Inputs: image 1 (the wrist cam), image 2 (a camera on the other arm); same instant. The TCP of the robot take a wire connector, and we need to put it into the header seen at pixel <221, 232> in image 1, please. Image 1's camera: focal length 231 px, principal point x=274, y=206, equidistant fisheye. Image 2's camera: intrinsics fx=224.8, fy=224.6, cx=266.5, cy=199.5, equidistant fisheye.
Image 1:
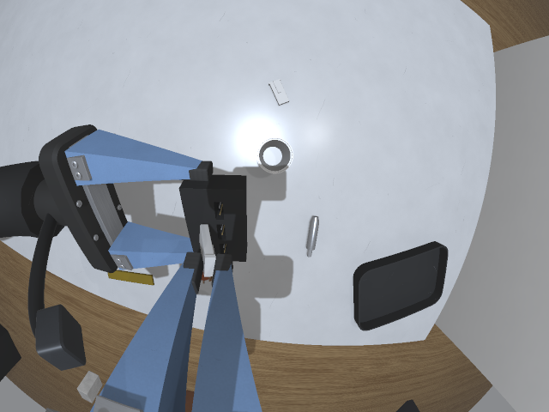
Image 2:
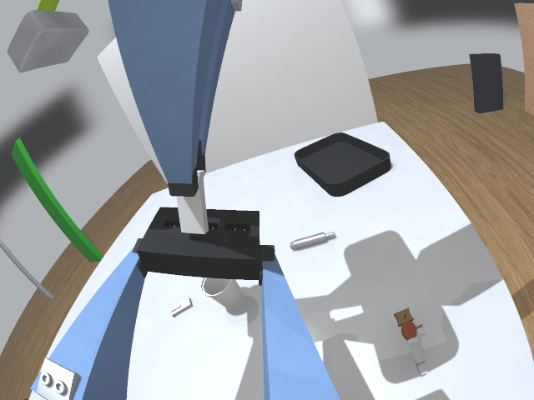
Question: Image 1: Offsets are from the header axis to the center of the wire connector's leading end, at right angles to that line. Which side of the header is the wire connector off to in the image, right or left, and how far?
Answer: Left, 10.8 mm

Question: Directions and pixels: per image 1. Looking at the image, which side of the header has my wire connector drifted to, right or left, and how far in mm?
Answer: Left, 10.8 mm

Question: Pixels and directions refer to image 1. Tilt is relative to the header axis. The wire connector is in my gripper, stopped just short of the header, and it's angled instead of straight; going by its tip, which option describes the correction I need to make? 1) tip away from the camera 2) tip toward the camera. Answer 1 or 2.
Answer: 2

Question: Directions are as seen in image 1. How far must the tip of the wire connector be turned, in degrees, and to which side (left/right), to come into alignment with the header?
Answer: 16 degrees, right

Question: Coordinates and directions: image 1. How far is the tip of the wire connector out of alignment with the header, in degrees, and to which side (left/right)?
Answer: 16 degrees, left

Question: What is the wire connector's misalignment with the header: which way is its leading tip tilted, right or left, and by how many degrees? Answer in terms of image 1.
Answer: Left, 16 degrees

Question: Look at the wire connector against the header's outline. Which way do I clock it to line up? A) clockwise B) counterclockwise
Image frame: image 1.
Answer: B

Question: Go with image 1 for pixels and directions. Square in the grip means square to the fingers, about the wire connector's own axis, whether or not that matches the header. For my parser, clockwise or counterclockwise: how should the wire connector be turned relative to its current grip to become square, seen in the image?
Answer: counterclockwise

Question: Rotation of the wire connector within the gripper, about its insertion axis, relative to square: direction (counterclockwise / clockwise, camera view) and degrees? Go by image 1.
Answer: clockwise, 10°
